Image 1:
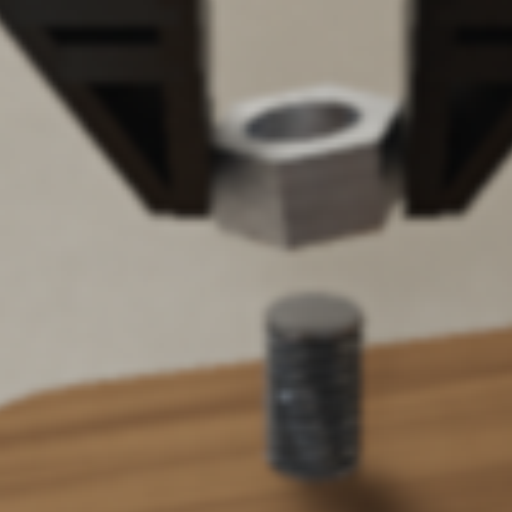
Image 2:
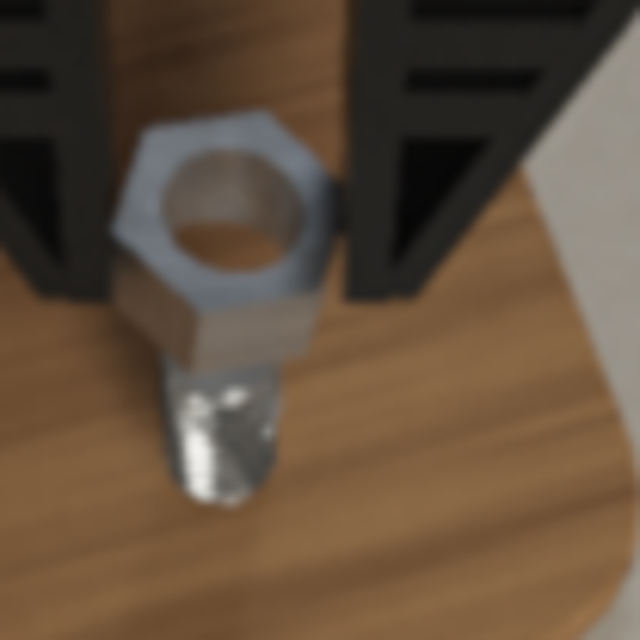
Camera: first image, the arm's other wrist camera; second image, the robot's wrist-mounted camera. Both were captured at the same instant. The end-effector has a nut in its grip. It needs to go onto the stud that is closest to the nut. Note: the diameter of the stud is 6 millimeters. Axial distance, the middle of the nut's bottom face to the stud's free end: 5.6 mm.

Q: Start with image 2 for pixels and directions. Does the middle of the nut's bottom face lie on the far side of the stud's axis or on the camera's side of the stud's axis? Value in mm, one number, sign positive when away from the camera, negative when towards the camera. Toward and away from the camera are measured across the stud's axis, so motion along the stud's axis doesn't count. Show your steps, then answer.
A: Image 2: leading end at [220, 280], stud at [219, 347]
Image 1: leading end at [312, 213], stud at [313, 311]
Let g be the gap along the axis, d the offset away from image 2's camera, and s the offset to the right in image 2
s ≈ 0.1 mm
In image 2 it looks 3.0 mm out along the axis: 0.55 g + 0.83 d = 3.0
In image 1 it looks 5.3 mm out along the axis: 0.92 g - 0.39 d = 5.3
Solving: g = 5.7 mm, d = -0.2 mm
=> -0.2
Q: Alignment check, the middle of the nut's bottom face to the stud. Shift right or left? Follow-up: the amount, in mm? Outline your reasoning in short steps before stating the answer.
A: Leading end at [220, 280], stud at [219, 347]
Gap along the axis ≈ 5.6 mm
Pushed straight on, it lands at [221, 350]
Its miss has a component of 1.2 px right
Scale that way ≈ 20.68 px/mm
Offset = 1.2 / 20.68 = 0.1 mm
=> 0.1 mm left
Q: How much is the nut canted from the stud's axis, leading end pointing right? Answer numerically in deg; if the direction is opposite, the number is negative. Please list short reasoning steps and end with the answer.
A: Leading end at [220, 280]
10 mm back along its center line: [245, 139]
If it were straight, that would be at [220, 139]
The difference has a component of 25.1 px right
At about 23.09 px/mm, that's 25.1 / 23.09 = 1.1 mm
Its tail end leans asin(1.1 / 10) = 6° that way, so its leading end points left
=> -6
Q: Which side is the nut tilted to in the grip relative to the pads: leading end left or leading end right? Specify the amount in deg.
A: 6° left
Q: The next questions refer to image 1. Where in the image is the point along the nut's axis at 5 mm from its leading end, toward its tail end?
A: [303, 123]
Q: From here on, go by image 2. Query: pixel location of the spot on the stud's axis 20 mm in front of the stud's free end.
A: [218, 67]
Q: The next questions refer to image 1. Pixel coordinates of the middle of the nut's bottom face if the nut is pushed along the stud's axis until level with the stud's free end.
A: [312, 309]
